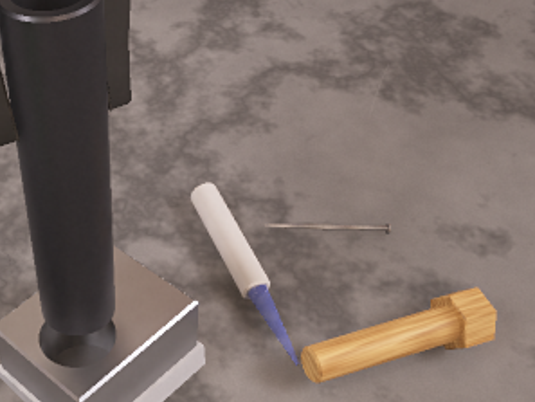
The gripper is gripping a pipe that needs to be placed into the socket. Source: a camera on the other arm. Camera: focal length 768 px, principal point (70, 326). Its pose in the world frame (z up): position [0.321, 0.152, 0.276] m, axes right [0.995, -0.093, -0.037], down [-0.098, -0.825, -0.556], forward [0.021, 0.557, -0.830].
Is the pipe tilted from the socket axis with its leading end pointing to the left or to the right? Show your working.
Leading end at (78, 306)
50 mm back along its center line: (68, 203)
If it were straight, that would be at (62, 206)
The difference has a component of 6.1 px to the right
At about 3.18 px/mm, that's 6.1 / 3.18 = 1.9 mm
Its back end leans asin(1.9 / 50) = 2° that way, so its leading end points to the left
So: Left
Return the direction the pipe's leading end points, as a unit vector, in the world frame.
[0.02, -0.10, -0.99]
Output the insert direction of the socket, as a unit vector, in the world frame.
[0.06, -0.08, -0.99]
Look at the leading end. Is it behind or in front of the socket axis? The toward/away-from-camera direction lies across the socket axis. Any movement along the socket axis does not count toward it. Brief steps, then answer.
Leading end at (78, 306), socket at (77, 335)
Gap along the axis ≈ 9.9 mm
Pushed straight in, it lands at (80, 323)
Its miss has a component of 11.4 px away from the viewer
Scale that way ≈ 2.11 px/mm
Offset = 11.4 / 2.11 = 5.4 mm
So: Behind
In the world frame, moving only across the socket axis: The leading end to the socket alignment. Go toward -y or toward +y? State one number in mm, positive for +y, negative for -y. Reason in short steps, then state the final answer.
Move to the right ≈ -2.0 mm, along [1.00, 0.03, 0.06]
Move away from the viewer ≈ -5.4 mm, along [-0.03, 1.00, -0.08]
y: -2.0 × 0.03 + -5.4 × 1.0 = -5.5 mm
So: -5.5
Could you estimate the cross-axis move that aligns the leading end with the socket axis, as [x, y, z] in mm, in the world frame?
[-1.9, -5.4, 0.3]
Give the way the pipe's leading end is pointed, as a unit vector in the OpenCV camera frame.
[0.07, 0.63, 0.77]
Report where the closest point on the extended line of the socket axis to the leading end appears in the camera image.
(74, 318)
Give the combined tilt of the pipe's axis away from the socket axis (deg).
2°
